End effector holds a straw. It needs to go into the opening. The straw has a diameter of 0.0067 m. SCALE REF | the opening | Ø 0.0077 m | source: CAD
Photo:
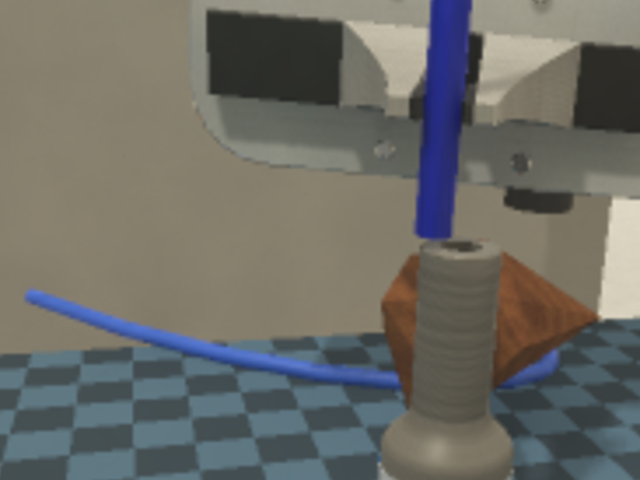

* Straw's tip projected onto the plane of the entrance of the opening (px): [432, 245]
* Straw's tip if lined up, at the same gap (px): [462, 235]
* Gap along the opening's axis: 2.0 mm
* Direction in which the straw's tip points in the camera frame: [-0.08, 0.95, 0.31]
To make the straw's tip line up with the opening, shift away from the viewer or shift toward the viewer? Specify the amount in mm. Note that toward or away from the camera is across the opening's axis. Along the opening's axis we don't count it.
Hard to tell from this view: somewhere between 4.0 mm toward and 7.0 mm away. I'd look again from closer, or from another side.
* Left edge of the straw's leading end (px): [414, 232]
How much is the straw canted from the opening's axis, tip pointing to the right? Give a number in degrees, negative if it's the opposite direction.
-1
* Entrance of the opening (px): [461, 246]
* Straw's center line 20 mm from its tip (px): [442, 120]
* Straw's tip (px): [433, 234]
